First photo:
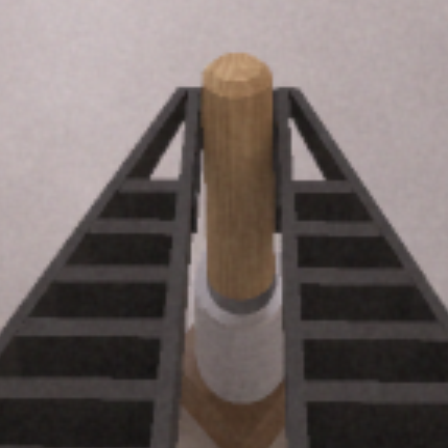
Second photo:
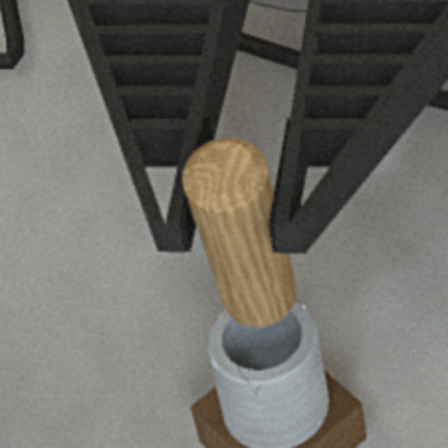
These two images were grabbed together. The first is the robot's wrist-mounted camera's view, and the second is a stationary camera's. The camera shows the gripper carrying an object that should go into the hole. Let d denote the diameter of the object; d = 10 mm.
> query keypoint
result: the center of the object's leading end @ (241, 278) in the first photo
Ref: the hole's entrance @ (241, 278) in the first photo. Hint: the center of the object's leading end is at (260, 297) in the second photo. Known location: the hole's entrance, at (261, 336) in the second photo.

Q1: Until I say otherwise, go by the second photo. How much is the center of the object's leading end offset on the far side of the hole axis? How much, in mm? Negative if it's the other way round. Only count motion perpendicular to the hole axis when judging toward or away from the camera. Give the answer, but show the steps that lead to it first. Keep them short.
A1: The second photo: lower end at (260, 297), hole at (261, 336)
The first photo: lower end at (241, 278), hole at (241, 278)
Let g be the gap along the axis, d the offset away from the second photo's camera, and s the offset to the right in the second photo
s ≈ 0.9 mm
In the second photo it looks 5.0 mm out along the axis: 0.6 g + 0.8 d = 5.0
In the first photo it looks 0.0 mm out along the axis: 0.58 g - 0.79 d - 0.21 s = 0.0
Solving: g = 4.4 mm, d = 3.0 mm
Answer: 3.0
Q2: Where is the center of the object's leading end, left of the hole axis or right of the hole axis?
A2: Right
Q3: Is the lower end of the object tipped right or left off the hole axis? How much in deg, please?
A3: 2° right
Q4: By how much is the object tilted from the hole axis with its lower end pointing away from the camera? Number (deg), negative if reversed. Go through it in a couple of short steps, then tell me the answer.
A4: If it were straight, the object would be seen about 38° from end-on
It's seen about 27° from end-on
Its top leans 38 - 27 = 11° towards the camera, so its lower end points away from the camera
Answer: 11
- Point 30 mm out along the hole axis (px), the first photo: (240, 126)
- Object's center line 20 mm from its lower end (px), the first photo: (238, 154)
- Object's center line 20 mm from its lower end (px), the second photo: (239, 224)
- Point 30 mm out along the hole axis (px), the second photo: (231, 188)
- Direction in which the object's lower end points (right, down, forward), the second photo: [0.07, 0.59, 0.80]
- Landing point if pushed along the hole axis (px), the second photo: (264, 317)
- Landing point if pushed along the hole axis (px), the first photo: (241, 299)
